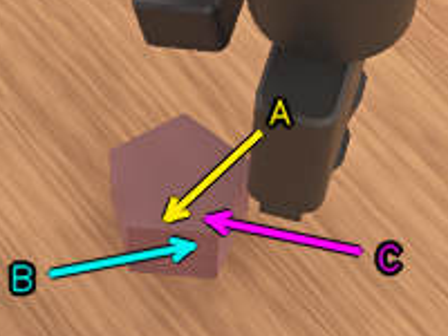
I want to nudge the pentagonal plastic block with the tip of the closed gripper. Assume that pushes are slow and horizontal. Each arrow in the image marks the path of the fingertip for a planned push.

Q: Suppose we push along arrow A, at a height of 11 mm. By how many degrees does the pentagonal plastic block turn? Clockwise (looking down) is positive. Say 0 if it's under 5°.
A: 0
